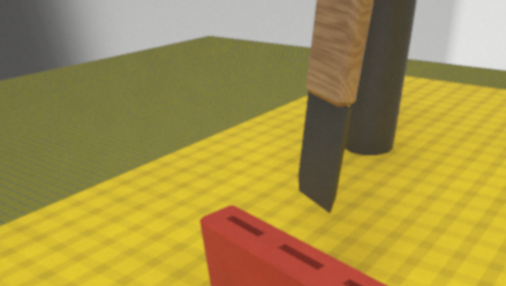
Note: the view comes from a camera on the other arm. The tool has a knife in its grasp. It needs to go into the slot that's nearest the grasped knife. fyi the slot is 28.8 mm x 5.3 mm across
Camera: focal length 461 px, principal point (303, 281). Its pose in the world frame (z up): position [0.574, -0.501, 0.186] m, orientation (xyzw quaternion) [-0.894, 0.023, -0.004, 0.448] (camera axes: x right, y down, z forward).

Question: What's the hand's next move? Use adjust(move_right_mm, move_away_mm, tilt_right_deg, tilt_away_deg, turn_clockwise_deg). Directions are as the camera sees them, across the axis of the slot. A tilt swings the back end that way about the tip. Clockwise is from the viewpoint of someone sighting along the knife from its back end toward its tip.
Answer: adjust(-6.7, -0.1, -8, 0, -9)

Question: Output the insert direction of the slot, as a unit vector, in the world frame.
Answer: [0.00, 0.00, -1.00]

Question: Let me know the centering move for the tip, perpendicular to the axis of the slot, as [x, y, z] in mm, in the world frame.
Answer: [-6.7, 0.2, 0.0]
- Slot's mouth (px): (300, 256)
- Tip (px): (314, 201)
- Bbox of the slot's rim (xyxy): [277, 243, 325, 270]
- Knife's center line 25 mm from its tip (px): (321, 149)
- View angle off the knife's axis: 63 degrees
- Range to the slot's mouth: 23.2 cm
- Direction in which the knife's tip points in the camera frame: [-0.12, 0.79, 0.60]
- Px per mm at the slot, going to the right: 2.0
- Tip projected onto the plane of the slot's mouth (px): (314, 256)
